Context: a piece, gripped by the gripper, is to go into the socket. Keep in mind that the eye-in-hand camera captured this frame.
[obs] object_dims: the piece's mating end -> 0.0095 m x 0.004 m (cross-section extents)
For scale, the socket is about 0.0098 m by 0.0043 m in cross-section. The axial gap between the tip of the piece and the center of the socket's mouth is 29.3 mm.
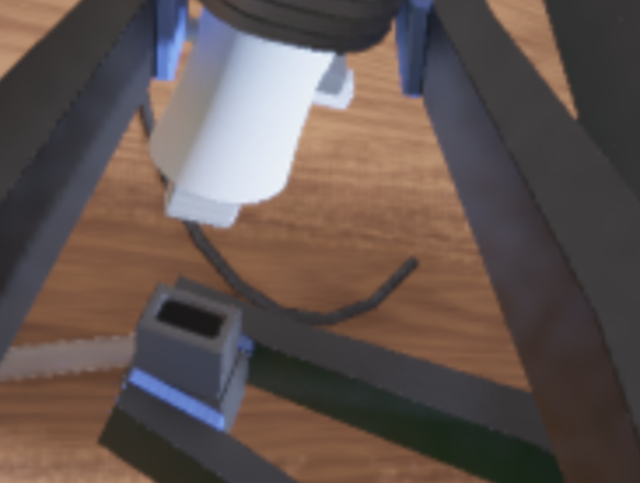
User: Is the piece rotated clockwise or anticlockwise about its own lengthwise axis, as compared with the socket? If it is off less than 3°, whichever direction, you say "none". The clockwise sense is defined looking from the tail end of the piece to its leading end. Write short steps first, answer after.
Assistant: Across its leading end, its midline runs from (165, 203) to (229, 216)
Matched to the socket, that would run from (167, 195) to (227, 224)
So it's rolled about 18° anticlockwise
=> Anticlockwise
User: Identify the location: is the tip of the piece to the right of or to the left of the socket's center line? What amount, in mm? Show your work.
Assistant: Leading end at (197, 209), socket at (189, 315)
Gap along the axis ≈ 29.3 mm
Pushed straight in, it lands at (187, 348)
Its miss has a component of 0.1 px to the left
Scale that way ≈ 6.7 px/mm
Offset = 0.1 / 6.7 = 0.0 mm
=> 0.0 mm
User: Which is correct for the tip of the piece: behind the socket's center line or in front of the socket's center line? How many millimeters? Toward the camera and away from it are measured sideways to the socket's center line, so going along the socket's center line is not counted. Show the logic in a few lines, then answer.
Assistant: Leading end at (197, 209), socket at (189, 315)
Gap along the axis ≈ 29.3 mm
Pushed straight in, it lands at (187, 348)
Its miss has a component of 32.5 px toward the viewer
Scale that way ≈ 5.8 px/mm
Offset = 32.5 / 5.8 = 5.6 mm
=> In front, 5.6 mm
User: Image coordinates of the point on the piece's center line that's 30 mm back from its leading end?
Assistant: (262, 47)
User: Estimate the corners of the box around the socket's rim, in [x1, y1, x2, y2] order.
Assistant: [154, 294, 224, 337]
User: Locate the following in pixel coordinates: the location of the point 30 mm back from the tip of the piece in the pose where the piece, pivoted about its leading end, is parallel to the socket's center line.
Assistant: (210, 37)
